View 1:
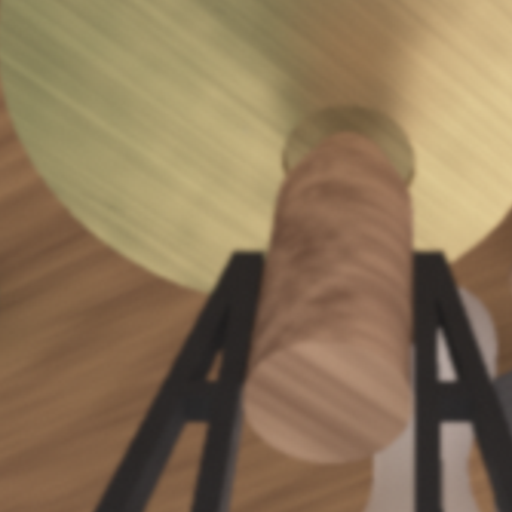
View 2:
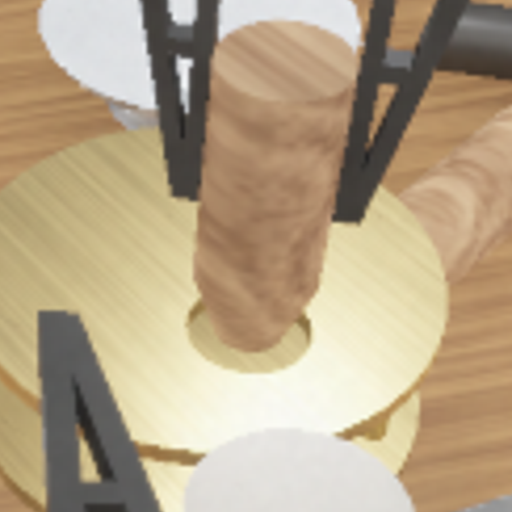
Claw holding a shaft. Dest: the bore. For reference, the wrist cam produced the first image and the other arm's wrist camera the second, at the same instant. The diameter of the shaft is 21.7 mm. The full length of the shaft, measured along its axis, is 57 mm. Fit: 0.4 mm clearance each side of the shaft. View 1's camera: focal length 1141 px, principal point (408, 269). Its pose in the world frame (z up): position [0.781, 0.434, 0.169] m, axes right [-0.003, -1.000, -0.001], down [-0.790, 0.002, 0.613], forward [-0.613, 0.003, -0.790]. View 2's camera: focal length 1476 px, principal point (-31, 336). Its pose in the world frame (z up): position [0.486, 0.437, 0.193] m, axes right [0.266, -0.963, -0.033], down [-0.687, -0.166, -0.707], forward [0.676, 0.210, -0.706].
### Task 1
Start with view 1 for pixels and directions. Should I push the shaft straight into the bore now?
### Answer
Yes. It's lined up and straight, so slide it straight in.
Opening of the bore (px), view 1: (349, 163)
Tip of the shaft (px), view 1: (348, 163)
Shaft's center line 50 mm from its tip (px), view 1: (331, 368)
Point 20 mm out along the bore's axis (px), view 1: (343, 234)
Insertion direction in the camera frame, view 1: [0.00, -0.61, 0.79]
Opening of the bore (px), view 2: (249, 328)
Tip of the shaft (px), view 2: (248, 327)
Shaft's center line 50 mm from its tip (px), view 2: (280, 96)
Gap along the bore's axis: 0.2 mm
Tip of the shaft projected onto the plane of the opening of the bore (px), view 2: (248, 328)
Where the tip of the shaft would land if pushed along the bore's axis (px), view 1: (348, 163)
